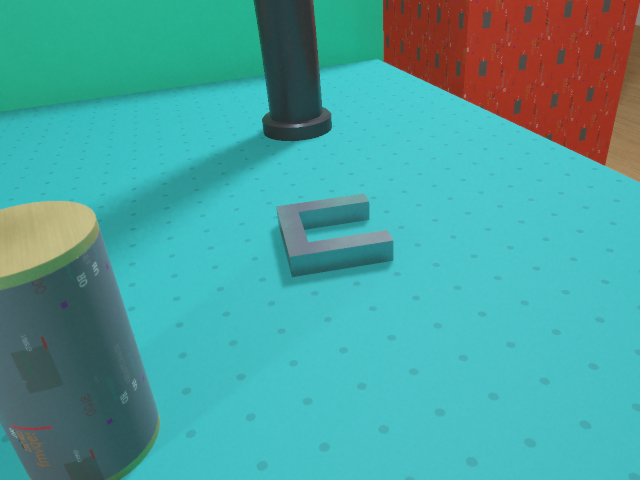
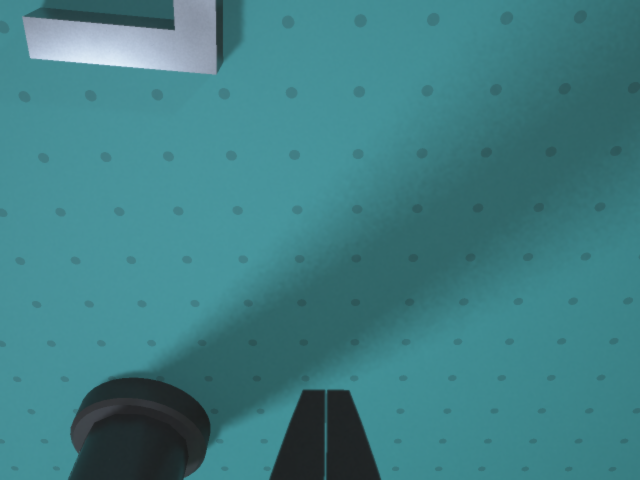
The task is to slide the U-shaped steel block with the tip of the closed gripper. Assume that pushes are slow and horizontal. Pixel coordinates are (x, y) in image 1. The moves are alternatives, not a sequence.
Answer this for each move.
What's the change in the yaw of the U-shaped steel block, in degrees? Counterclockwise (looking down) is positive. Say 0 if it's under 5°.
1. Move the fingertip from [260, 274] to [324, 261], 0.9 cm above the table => 22
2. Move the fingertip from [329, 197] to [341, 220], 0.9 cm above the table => -13
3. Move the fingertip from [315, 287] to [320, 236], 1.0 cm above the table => 0
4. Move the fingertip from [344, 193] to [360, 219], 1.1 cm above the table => -23
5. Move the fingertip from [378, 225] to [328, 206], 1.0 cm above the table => 22
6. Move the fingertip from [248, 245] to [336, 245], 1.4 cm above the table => 33
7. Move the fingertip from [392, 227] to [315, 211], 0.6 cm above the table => 29
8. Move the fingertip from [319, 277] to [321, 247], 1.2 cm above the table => 0
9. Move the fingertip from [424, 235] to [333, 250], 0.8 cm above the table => -29
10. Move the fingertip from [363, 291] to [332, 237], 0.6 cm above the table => 9
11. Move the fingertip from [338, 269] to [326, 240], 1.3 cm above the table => 0
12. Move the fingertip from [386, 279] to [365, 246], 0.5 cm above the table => 13
